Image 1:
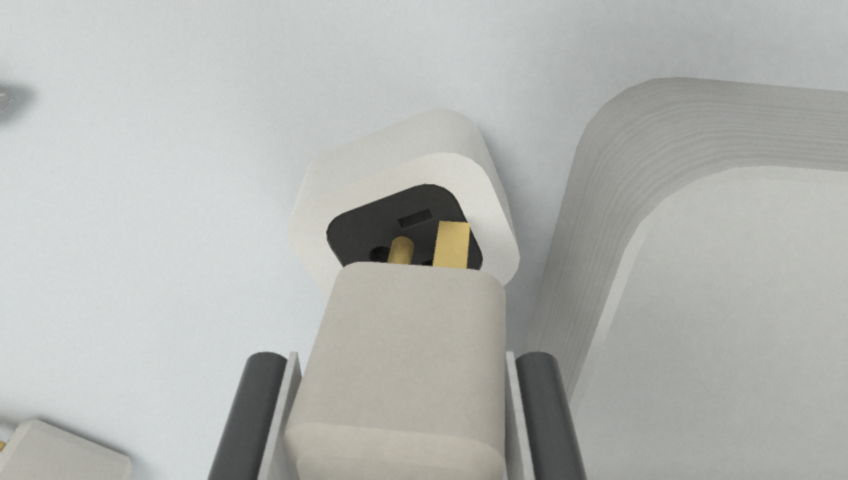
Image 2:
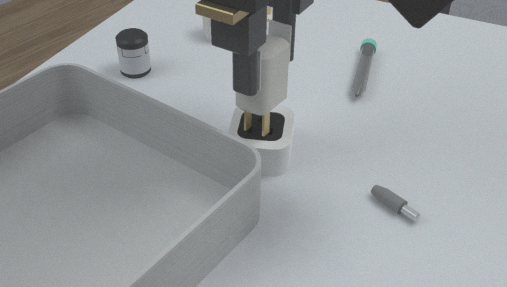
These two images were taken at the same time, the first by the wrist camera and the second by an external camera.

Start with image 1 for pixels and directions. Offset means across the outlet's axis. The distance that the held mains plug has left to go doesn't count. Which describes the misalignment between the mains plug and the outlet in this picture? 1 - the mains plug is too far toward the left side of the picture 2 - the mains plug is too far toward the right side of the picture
2

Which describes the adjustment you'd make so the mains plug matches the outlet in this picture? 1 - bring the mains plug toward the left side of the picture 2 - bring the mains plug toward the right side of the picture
1

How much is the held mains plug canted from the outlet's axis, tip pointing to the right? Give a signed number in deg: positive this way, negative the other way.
6.3

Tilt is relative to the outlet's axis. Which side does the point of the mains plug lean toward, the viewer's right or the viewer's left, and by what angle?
The viewer's right, 6.3°

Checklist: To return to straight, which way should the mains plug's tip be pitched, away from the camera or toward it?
The tip should be pitched 3.6° away from the camera.

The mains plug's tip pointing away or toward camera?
toward

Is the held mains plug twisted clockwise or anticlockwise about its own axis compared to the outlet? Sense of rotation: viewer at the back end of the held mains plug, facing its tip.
clockwise

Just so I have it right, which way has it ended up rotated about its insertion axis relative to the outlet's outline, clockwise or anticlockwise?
Clockwise

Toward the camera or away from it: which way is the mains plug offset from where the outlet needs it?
Toward

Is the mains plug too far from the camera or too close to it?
Too close to the camera, by 2.8 mm.
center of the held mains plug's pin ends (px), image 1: (430, 245)
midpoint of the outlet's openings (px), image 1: (405, 249)
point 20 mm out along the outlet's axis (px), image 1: (403, 310)
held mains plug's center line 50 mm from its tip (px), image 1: (395, 457)
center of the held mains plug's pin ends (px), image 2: (260, 128)
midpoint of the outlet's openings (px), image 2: (261, 125)
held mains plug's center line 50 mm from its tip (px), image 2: (262, 52)
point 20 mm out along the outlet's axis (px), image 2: (262, 98)
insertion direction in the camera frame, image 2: [-0.01, 0.78, 0.62]
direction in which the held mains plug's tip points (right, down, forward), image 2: [-0.02, 0.85, 0.52]
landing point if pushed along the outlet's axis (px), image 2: (260, 131)
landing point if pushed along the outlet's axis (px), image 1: (430, 239)
